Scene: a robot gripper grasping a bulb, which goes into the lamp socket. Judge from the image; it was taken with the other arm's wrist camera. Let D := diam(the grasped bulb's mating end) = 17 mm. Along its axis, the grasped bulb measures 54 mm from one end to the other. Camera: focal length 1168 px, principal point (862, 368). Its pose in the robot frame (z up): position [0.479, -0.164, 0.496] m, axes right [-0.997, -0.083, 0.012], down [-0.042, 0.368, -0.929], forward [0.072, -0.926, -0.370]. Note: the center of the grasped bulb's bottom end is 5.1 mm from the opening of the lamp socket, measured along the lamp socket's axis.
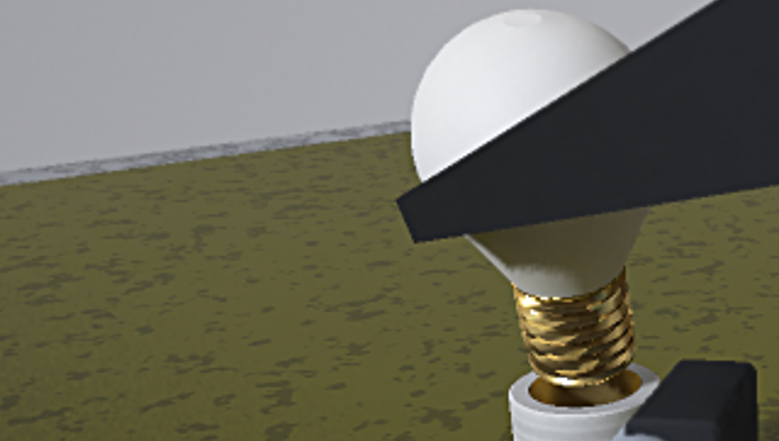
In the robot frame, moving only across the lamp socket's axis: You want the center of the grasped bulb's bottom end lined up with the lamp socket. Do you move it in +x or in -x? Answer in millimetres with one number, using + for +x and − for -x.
0.1
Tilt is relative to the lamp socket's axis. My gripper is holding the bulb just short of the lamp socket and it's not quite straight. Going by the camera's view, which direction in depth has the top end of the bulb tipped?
Toward the camera
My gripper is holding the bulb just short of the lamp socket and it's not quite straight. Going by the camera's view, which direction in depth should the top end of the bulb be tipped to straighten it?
Away from the camera
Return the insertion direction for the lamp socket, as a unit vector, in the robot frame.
[0.00, 0.00, -1.00]
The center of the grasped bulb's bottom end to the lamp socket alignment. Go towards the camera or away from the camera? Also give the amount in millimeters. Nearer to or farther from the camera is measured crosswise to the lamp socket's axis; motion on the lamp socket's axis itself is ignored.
0.1 mm away
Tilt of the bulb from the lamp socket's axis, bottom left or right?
right
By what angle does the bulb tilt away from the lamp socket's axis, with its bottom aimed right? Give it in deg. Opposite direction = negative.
4
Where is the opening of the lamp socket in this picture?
(585, 385)
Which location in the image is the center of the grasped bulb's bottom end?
(583, 355)
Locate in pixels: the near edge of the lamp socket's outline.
(587, 407)
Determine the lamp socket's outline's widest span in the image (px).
114
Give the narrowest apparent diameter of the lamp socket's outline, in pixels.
42
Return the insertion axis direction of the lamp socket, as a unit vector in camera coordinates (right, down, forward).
[-0.01, 0.93, 0.37]
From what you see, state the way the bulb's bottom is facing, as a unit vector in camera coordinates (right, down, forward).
[0.00, 0.78, 0.63]
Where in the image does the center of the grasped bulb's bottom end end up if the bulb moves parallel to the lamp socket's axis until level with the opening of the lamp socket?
(586, 385)
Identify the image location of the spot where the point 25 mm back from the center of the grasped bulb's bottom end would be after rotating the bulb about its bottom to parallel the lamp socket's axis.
(570, 198)
